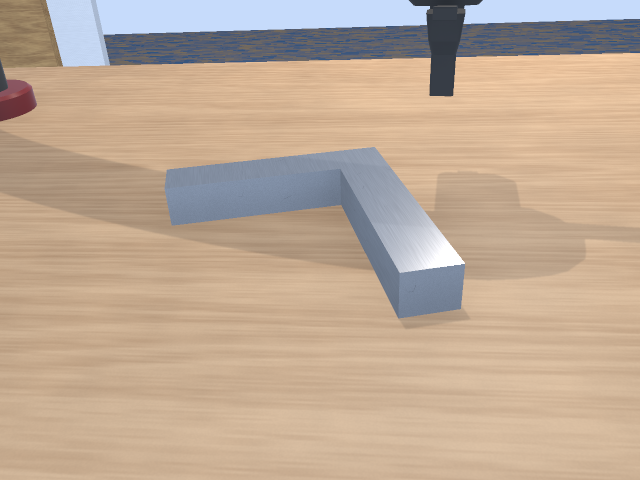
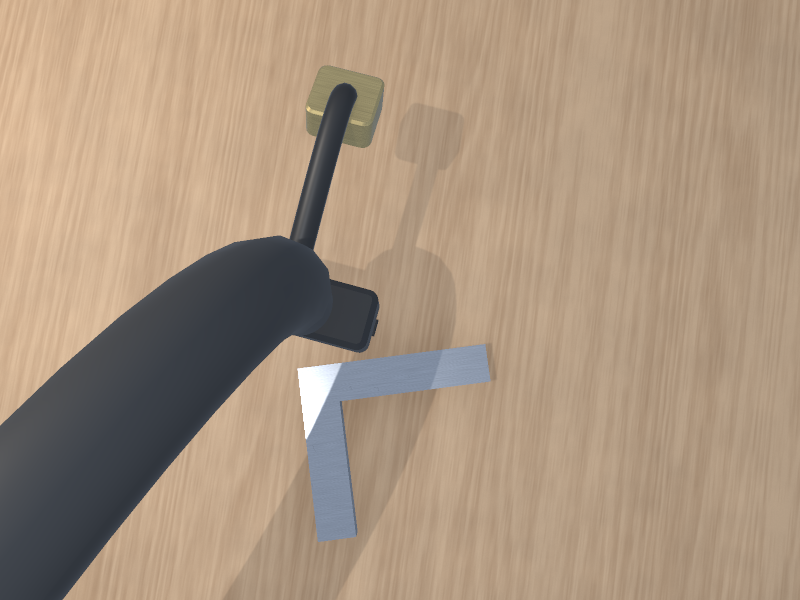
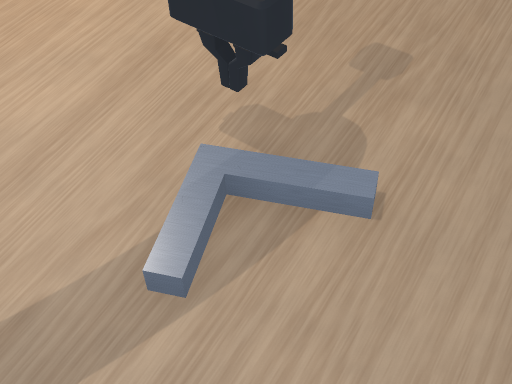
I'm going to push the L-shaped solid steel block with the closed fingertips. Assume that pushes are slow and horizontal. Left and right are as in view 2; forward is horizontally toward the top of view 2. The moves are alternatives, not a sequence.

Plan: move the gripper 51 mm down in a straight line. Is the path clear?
Yes.

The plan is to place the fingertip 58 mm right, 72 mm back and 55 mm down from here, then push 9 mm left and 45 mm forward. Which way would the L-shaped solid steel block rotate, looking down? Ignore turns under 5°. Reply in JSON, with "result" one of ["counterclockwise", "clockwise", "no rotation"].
{"result": "counterclockwise"}

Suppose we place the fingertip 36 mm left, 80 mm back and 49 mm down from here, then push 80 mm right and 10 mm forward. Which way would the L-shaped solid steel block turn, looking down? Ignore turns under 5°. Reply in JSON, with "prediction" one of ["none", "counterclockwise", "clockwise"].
{"prediction": "none"}
